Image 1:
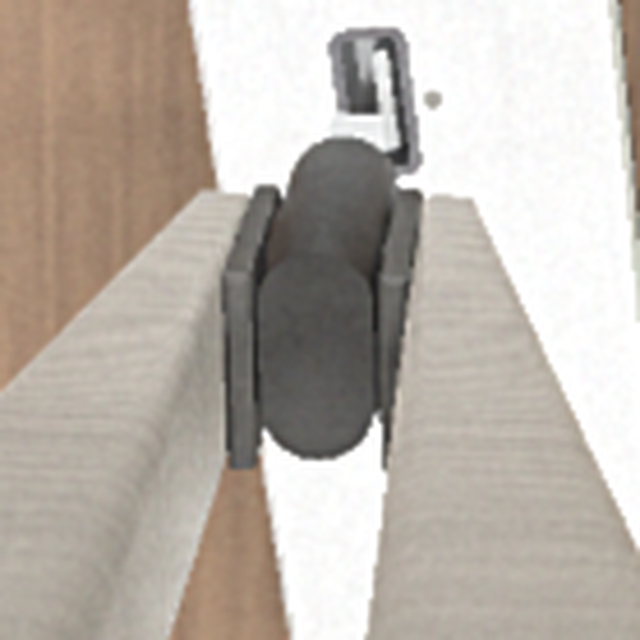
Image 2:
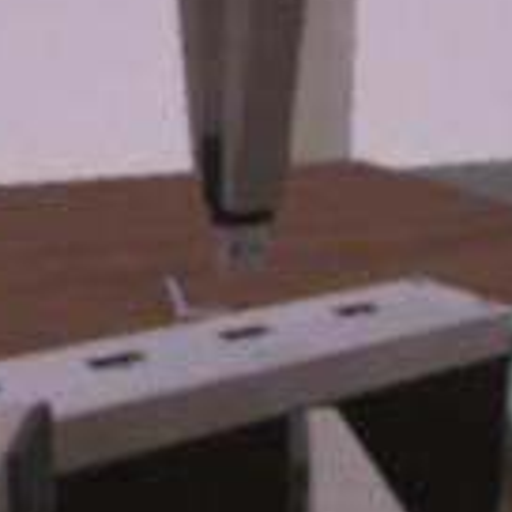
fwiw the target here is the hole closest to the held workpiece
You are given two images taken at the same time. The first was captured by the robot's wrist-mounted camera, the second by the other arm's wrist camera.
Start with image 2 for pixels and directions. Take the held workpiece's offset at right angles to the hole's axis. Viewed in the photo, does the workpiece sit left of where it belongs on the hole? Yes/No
Yes

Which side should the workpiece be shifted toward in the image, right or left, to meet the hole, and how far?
Right, 0.8 mm

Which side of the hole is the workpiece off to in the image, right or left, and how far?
Left, 0.8 mm
